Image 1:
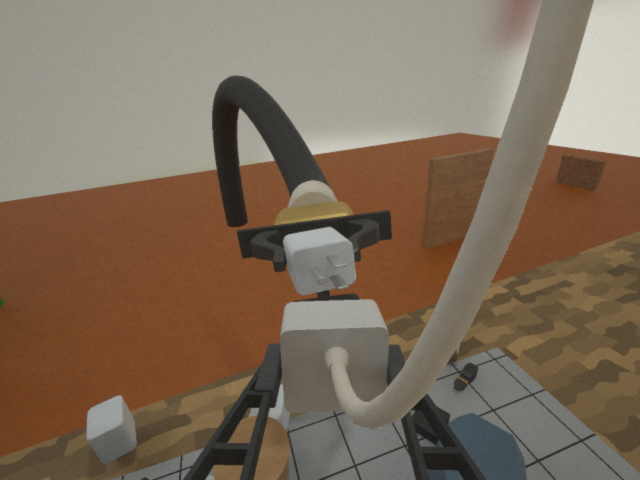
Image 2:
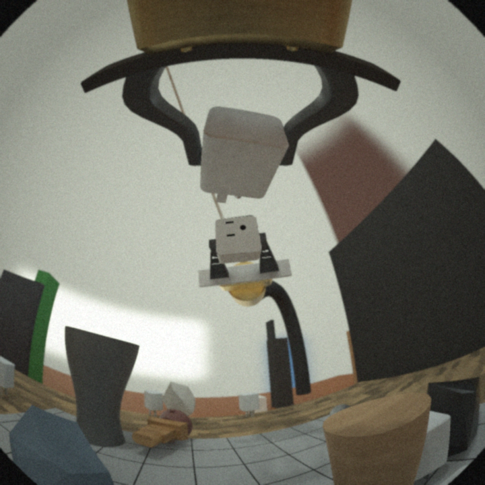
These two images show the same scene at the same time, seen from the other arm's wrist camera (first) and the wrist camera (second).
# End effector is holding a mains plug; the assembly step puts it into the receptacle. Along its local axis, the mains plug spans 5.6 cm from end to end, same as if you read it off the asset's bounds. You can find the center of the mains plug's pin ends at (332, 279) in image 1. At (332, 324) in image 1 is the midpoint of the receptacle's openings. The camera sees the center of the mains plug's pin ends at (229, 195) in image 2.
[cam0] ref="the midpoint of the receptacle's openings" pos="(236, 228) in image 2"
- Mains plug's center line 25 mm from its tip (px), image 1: (321, 264)
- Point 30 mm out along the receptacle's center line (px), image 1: (327, 291)
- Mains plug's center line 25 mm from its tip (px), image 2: (235, 169)
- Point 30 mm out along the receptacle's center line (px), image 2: (235, 207)
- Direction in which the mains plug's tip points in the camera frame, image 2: [-0.20, 0.41, 0.89]
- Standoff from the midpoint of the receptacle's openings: 43.6 mm
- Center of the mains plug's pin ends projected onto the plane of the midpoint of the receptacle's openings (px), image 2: (232, 228)
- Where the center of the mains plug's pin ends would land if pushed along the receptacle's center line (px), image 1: (340, 323)
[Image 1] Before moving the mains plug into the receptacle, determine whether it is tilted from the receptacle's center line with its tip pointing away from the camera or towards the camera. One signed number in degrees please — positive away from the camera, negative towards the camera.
-1
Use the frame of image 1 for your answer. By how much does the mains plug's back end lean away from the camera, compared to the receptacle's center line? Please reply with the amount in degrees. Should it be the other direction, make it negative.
+1
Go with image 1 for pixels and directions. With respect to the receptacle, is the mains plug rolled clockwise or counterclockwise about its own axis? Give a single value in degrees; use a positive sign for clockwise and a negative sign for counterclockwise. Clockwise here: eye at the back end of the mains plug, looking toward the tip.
+6
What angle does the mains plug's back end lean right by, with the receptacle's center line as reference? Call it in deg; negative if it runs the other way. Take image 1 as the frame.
-12
